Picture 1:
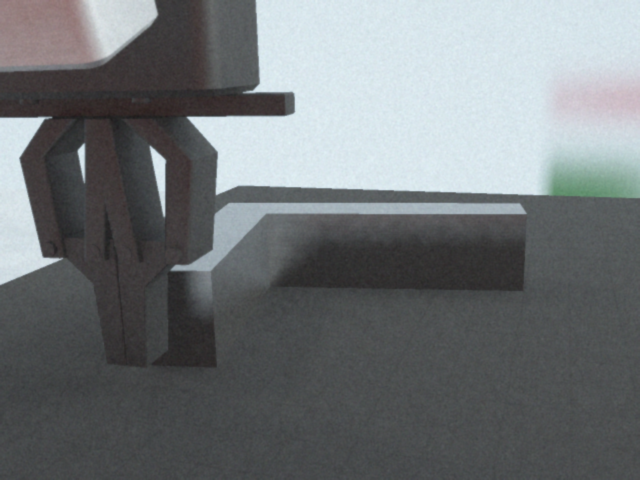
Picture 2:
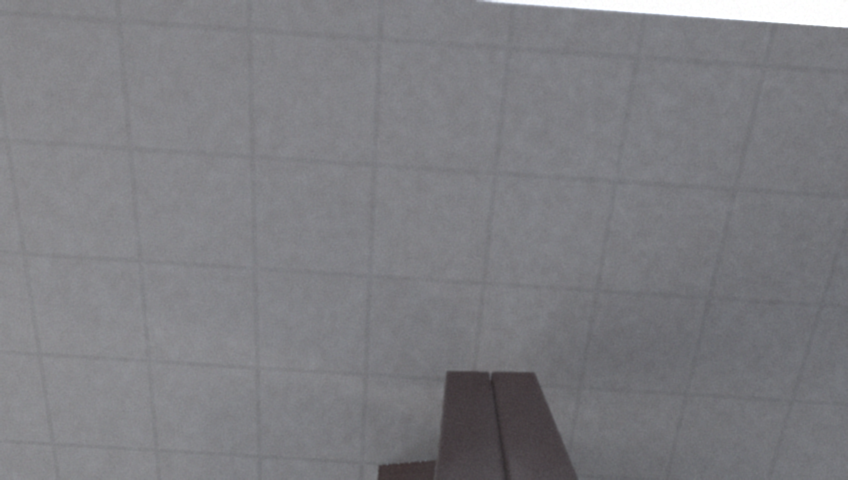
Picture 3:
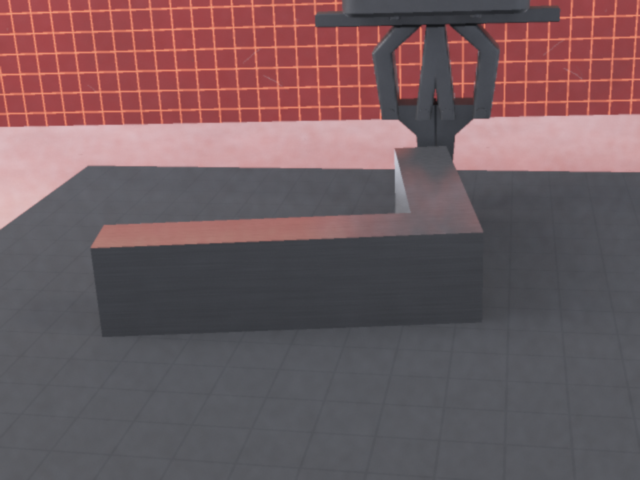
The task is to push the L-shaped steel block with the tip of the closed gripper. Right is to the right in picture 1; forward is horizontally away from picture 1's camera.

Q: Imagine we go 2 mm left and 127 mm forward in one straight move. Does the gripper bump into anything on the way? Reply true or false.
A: true
